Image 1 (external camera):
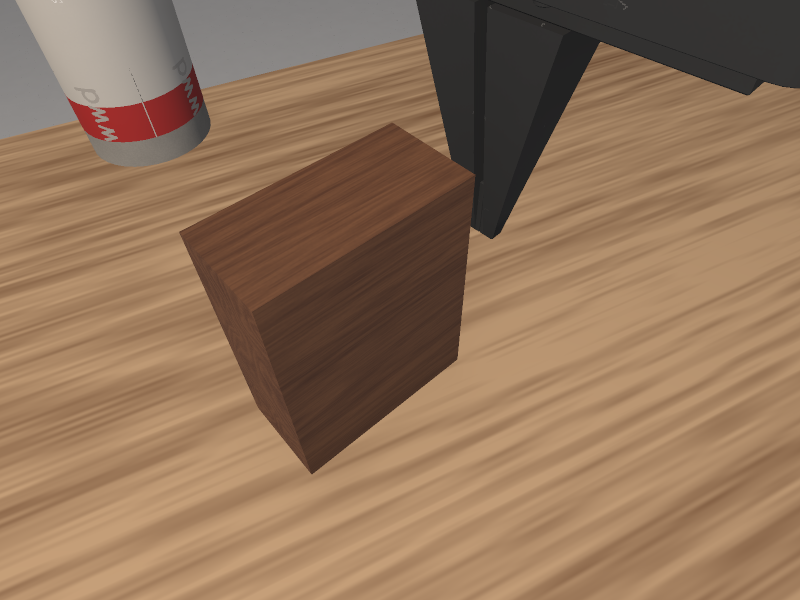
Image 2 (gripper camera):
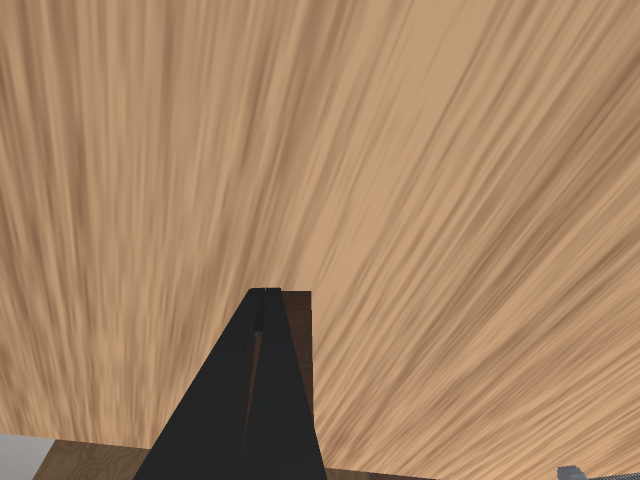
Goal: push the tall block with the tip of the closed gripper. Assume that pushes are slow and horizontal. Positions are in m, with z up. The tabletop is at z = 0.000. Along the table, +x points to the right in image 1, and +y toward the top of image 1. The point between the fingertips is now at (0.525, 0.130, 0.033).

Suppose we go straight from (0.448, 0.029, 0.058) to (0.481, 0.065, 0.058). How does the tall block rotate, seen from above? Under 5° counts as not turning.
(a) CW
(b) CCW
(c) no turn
b
